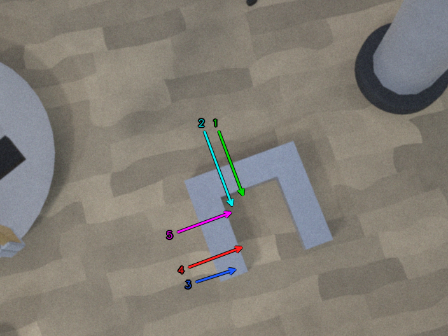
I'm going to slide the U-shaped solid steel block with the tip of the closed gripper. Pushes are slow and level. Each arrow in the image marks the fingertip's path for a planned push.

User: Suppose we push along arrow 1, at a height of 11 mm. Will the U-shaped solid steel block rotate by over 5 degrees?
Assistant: Yes
